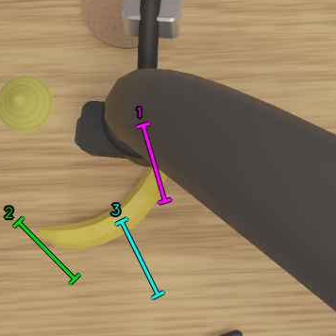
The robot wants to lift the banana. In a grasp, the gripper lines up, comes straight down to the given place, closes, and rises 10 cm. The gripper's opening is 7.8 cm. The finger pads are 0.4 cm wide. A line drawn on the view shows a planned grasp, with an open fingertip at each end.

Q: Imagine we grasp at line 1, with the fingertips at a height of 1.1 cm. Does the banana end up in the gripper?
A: No.
